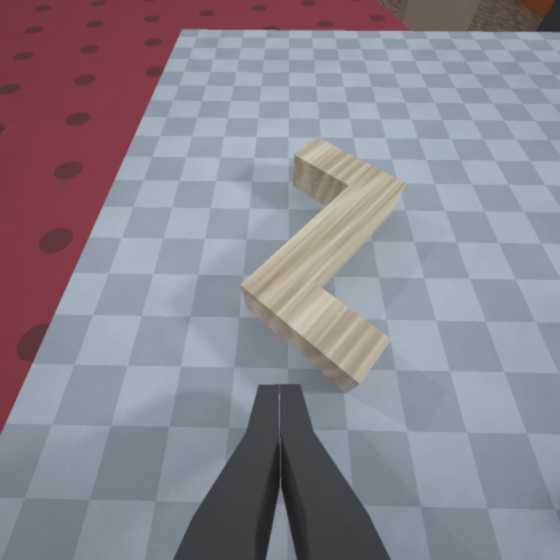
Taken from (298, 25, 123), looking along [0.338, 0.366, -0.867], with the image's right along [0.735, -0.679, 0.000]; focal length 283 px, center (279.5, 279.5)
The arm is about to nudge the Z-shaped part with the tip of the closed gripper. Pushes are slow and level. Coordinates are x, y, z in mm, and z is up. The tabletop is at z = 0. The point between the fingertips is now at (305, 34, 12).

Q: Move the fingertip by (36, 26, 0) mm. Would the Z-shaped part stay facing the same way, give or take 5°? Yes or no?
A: Yes

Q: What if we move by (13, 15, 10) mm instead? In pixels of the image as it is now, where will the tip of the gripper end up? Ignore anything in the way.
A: (276, 345)
